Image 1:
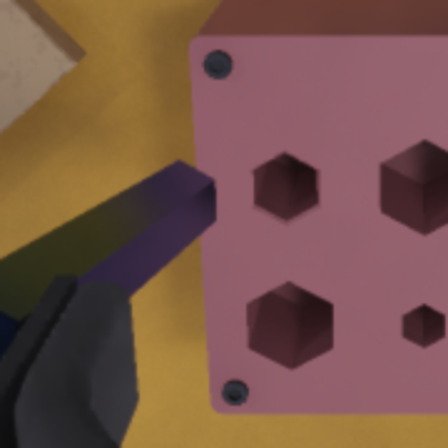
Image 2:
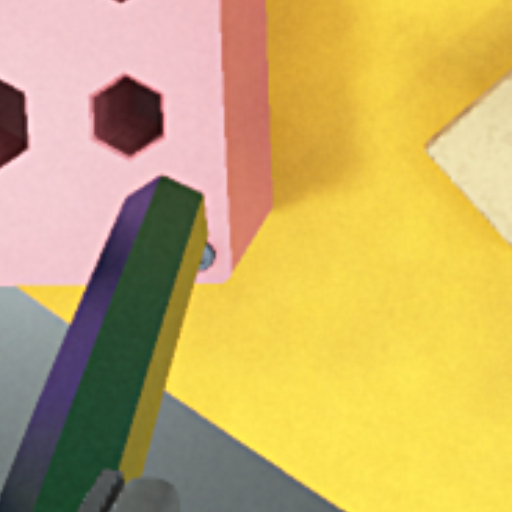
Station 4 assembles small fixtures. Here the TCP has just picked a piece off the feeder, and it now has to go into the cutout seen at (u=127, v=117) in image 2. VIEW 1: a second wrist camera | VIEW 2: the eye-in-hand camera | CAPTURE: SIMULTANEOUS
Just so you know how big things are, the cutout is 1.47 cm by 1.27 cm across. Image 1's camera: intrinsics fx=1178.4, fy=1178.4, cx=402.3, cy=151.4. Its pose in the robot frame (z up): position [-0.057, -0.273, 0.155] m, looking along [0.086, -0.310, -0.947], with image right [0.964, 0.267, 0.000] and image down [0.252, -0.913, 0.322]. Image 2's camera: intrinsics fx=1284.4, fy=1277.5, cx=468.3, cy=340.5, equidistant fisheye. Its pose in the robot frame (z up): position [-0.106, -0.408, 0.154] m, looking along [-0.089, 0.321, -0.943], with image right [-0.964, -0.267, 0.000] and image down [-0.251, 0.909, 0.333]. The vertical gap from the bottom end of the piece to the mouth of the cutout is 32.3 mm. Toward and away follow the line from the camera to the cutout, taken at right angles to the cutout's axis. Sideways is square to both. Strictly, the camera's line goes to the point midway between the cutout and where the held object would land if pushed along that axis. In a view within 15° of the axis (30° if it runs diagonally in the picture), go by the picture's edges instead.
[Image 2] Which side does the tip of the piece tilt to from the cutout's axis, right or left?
left
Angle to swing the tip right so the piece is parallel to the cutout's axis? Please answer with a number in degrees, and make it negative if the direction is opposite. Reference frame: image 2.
3
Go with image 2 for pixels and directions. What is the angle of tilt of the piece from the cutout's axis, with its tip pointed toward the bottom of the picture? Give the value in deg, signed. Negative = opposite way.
-12
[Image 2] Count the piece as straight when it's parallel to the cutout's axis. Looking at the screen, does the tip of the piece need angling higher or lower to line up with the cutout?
Lower
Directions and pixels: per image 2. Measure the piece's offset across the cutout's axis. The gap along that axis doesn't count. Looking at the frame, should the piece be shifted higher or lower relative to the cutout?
Higher
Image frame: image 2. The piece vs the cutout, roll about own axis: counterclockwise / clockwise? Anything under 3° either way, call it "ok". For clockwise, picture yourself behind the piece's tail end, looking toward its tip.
ok
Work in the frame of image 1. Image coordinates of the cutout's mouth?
[285, 188]
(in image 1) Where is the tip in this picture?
[181, 199]
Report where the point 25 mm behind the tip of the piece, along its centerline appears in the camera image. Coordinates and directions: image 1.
[141, 227]
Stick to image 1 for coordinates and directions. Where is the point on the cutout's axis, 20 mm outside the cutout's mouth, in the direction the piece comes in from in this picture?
[275, 226]
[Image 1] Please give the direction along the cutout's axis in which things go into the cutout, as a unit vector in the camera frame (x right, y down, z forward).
[0.00, -0.32, 0.95]
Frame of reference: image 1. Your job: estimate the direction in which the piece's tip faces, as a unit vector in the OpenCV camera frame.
[0.05, -0.13, 0.99]
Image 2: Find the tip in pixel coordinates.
[167, 214]
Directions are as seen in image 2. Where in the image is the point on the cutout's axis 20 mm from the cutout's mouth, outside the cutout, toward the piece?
[95, 137]
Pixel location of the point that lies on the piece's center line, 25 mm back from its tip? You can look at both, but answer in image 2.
[138, 294]
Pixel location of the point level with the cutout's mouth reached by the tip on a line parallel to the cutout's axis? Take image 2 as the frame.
[208, 170]
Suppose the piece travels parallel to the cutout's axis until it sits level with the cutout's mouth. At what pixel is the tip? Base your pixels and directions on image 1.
[210, 140]
